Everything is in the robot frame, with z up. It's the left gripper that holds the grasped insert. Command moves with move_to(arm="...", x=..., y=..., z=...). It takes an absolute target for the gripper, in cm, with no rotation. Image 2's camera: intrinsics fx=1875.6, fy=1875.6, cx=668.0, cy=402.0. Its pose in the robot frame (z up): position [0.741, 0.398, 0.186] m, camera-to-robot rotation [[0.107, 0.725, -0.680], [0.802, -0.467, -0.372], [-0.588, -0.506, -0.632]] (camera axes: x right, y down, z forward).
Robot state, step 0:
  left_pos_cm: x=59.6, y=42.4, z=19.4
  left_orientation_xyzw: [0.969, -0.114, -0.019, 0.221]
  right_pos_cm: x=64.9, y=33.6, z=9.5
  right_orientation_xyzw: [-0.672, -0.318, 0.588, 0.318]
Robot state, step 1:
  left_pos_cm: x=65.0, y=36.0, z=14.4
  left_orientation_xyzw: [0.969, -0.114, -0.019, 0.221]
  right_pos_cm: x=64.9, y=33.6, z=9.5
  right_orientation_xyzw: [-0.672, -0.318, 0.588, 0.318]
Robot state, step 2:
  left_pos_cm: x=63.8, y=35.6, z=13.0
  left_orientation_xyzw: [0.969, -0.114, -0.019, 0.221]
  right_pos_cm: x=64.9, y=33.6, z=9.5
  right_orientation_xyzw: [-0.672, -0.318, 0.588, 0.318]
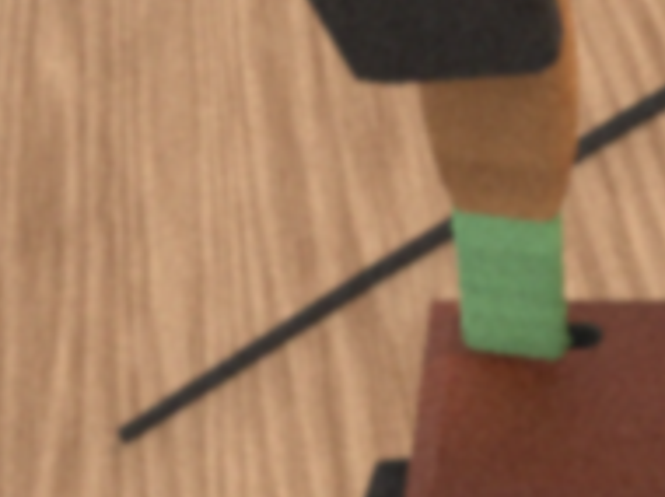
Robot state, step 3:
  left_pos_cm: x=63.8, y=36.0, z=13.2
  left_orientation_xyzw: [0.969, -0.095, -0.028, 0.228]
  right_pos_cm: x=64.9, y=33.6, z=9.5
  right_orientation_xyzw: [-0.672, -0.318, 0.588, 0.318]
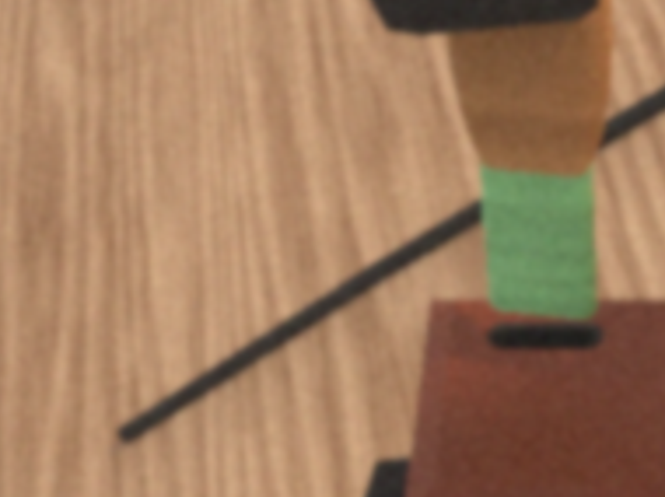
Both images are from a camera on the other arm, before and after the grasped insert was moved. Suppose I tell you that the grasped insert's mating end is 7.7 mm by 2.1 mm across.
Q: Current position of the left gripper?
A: x=63.8, y=36.0, z=13.2
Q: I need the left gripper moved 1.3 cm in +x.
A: move_to(arm="left", x=65.1, y=36.0, z=13.2)
